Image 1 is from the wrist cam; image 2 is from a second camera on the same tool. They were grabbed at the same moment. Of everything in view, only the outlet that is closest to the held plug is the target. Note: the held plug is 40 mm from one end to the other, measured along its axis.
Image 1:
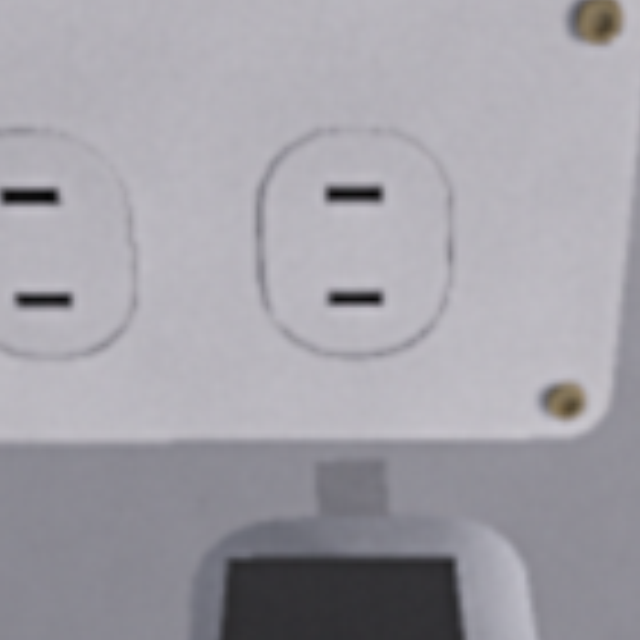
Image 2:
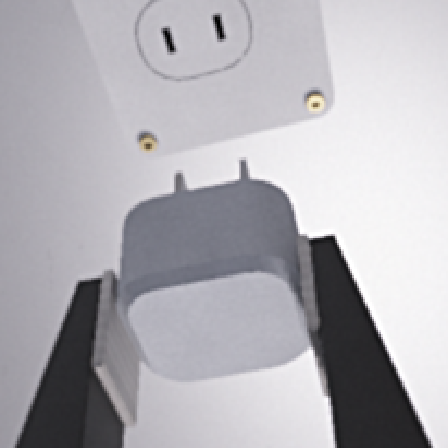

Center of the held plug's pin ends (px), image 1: [350, 522]
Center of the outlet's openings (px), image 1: [354, 247]
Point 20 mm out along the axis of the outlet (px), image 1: [356, 331]
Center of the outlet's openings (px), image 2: [194, 34]
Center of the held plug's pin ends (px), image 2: [214, 176]
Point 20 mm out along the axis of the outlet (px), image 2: [197, 76]
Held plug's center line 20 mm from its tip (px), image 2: [216, 246]
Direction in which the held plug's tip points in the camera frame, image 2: [-0.03, -0.75, 0.66]
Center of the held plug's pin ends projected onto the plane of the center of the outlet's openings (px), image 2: [200, 29]
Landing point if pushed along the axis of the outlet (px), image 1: [347, 232]
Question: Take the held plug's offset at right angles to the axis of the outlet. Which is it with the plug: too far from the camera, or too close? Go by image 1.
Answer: Too close to the camera, 1.9 mm.
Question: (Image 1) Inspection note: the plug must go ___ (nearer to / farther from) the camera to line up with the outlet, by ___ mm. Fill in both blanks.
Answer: Farther from, 1.9 mm
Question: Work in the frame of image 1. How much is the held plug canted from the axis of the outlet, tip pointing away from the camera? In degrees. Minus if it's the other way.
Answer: -2.5
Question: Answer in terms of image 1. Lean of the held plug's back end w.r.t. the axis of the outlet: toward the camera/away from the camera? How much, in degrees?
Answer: 2.5 deg away
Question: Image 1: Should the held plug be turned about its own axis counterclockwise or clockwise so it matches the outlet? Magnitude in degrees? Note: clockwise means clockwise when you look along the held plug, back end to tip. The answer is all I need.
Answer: 0.0 deg
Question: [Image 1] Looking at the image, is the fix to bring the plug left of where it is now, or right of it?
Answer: The fix is to bring it right.
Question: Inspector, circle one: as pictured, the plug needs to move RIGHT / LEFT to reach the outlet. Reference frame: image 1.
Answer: Right
